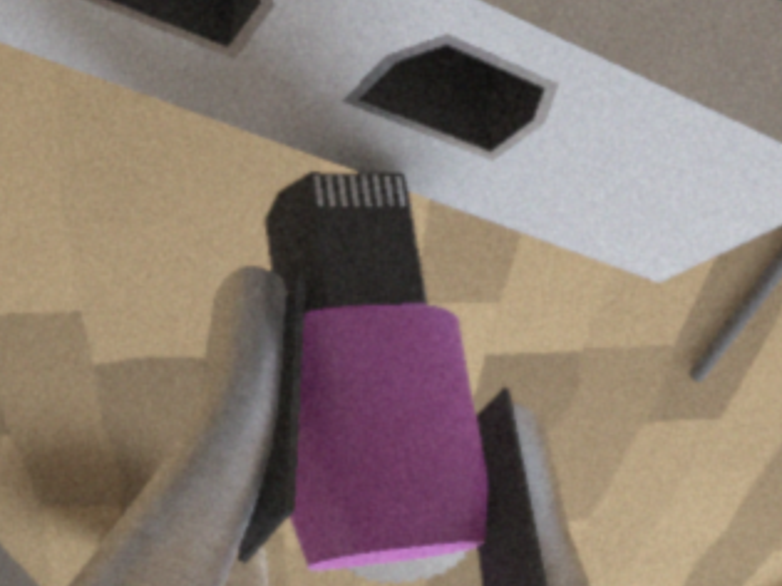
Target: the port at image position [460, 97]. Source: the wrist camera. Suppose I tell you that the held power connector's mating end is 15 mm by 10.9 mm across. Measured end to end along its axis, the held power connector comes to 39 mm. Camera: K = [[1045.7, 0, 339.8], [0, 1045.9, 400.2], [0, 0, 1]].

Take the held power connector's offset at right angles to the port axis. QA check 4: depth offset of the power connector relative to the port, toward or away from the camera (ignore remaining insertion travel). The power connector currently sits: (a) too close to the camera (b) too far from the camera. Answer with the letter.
b

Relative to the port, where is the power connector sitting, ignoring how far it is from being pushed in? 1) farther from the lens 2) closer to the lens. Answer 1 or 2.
1

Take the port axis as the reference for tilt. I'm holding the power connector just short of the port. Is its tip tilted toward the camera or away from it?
Toward the camera.

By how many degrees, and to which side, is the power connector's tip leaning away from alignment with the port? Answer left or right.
12.3 degrees, left

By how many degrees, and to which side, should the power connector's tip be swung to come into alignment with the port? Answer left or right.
12.3 degrees, right

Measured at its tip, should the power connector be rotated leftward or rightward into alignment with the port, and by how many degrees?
Rightward, 12.3°

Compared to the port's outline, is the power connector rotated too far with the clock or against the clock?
against

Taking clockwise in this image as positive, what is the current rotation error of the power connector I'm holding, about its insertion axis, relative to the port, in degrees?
-11.9°

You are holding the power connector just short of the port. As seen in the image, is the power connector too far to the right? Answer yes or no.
No

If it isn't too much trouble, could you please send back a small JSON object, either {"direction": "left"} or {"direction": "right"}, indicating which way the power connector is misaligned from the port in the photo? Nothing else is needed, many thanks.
{"direction": "left"}
